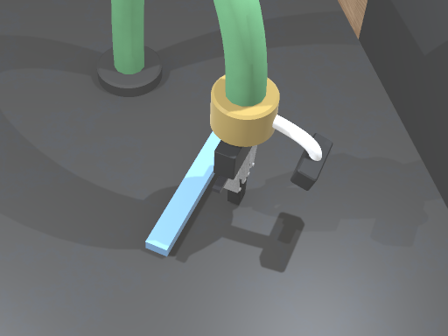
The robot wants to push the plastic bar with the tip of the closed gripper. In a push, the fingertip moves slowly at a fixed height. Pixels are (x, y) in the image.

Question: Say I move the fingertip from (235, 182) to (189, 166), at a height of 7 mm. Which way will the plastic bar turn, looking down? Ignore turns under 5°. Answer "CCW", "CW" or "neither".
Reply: CCW
